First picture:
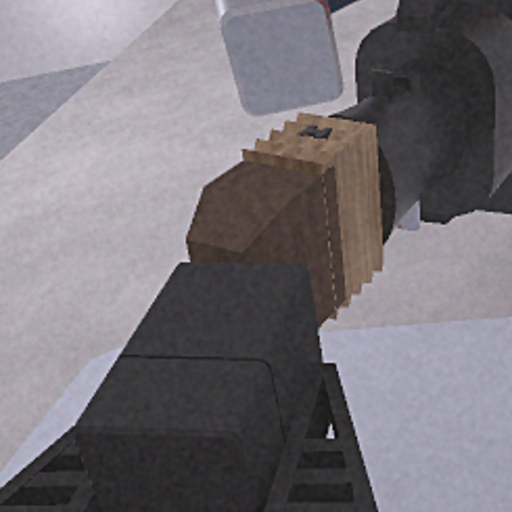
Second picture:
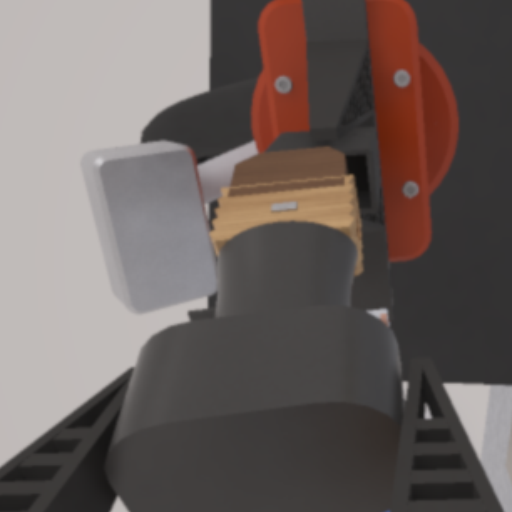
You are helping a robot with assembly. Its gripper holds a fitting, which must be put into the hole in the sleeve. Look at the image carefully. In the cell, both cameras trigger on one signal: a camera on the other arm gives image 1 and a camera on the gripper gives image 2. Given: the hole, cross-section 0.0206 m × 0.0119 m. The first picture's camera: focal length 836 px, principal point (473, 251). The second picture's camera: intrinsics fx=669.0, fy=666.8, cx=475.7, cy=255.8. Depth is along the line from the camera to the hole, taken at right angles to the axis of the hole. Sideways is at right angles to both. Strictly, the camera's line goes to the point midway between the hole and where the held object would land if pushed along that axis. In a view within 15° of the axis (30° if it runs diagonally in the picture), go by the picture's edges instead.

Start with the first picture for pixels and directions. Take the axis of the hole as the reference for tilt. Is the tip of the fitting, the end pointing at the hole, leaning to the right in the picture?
No

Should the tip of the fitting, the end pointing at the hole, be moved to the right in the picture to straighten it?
Yes

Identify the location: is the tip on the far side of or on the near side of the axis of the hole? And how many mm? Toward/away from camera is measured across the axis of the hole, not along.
near side, 0.4 mm
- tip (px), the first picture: (222, 296)
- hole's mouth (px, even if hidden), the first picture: (259, 345)
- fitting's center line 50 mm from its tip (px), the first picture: (408, 137)
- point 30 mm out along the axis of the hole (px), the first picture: (317, 212)
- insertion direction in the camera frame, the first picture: [-0.06, 0.55, -0.83]
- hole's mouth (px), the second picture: (320, 184)
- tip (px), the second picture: (297, 166)
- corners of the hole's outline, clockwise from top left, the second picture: (266, 160), (366, 154), (371, 208), (274, 214)
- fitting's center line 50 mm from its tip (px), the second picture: (280, 346)
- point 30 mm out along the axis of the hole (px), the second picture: (301, 229)
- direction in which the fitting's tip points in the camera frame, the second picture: [-0.16, -0.63, 0.76]
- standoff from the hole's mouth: 4.8 mm
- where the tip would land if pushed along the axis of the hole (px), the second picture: (300, 161)
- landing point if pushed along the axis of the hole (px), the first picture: (209, 321)
